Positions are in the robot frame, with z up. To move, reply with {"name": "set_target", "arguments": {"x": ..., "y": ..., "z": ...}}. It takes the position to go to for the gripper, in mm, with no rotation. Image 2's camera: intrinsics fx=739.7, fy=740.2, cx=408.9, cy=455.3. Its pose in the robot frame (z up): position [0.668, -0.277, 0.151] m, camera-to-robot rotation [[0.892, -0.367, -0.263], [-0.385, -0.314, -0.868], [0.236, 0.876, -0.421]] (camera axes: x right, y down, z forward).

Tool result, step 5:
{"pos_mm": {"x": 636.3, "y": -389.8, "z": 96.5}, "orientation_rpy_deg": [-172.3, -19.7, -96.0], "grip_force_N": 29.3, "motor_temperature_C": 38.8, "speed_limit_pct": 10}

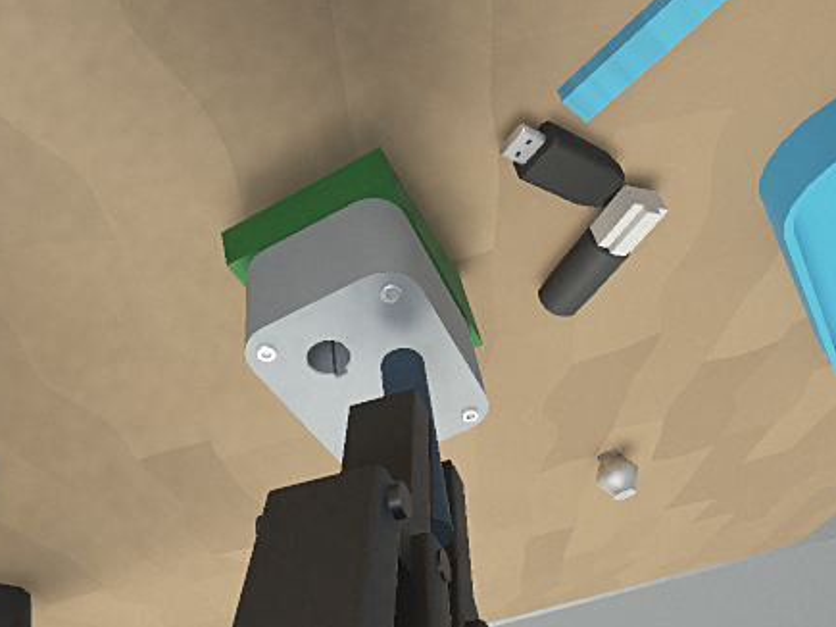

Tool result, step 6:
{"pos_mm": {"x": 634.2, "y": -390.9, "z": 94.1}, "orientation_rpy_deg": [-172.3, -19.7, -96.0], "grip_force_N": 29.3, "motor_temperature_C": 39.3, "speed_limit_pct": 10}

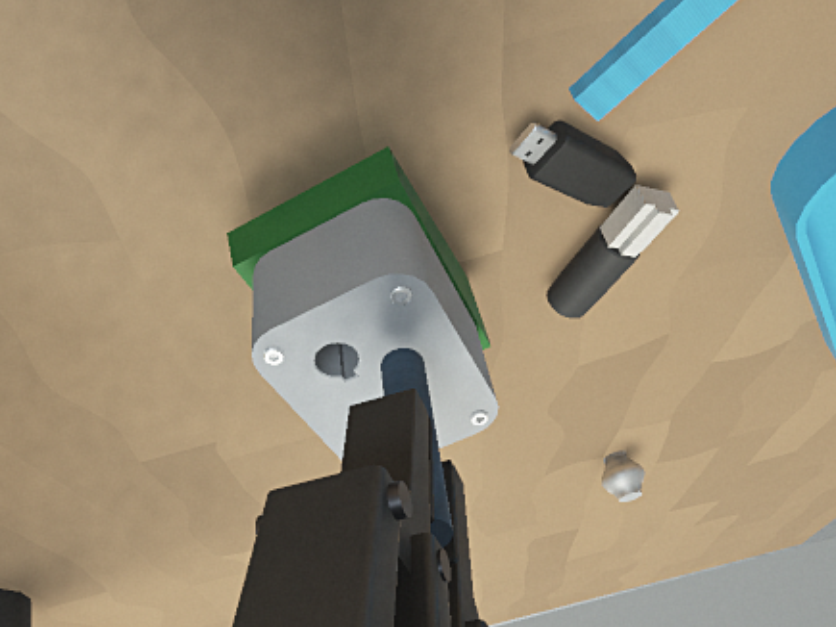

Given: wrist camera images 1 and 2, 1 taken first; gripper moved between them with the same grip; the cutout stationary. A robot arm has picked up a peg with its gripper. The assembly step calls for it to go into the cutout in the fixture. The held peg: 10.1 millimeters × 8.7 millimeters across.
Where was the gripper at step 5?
{"x": 636.3, "y": -389.8, "z": 96.5}
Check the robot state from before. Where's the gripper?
{"x": 634.2, "y": -390.9, "z": 94.1}
